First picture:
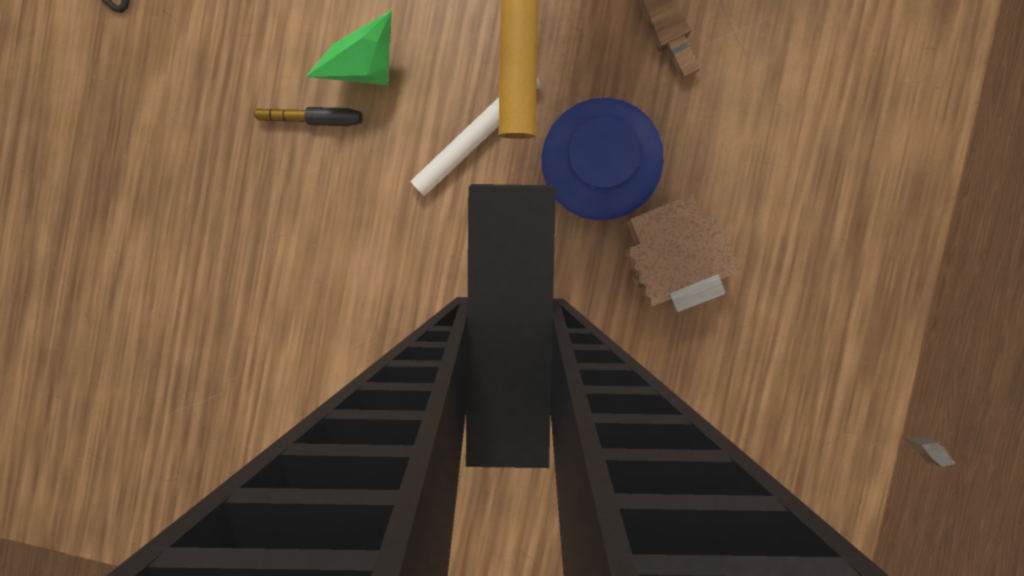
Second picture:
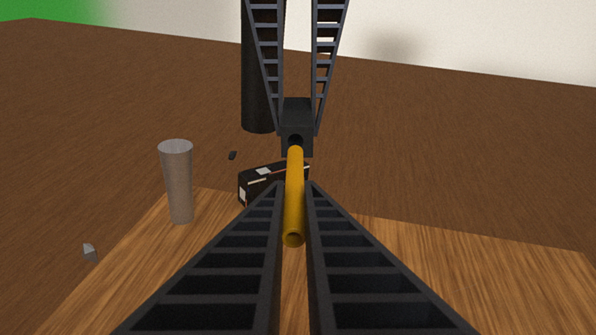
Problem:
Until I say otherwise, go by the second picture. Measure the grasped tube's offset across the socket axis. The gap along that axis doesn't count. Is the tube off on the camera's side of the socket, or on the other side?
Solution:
the other side
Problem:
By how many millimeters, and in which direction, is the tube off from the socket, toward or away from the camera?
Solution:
1.7 mm away from the camera
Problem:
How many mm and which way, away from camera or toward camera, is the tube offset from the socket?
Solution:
1.7 mm away from the camera.
